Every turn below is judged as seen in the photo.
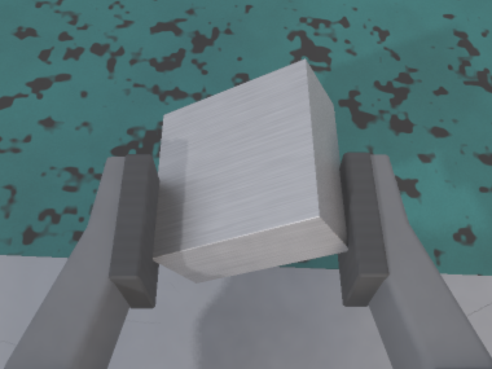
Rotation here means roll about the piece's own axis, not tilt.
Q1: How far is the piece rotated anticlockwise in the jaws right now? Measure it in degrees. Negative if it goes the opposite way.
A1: +29
